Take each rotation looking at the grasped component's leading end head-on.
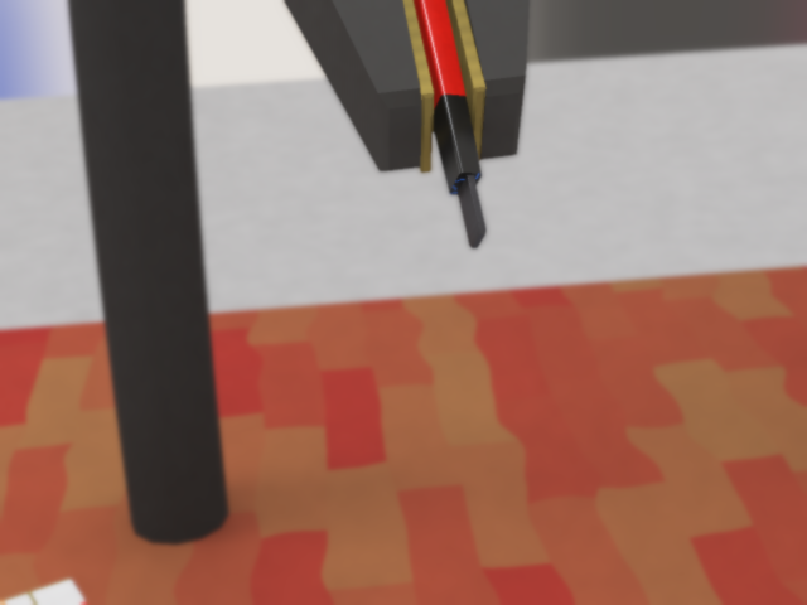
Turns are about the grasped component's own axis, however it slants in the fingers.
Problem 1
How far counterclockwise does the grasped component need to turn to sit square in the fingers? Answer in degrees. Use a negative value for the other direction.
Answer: 18
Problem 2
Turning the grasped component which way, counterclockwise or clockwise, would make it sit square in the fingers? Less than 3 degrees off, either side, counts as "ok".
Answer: counterclockwise
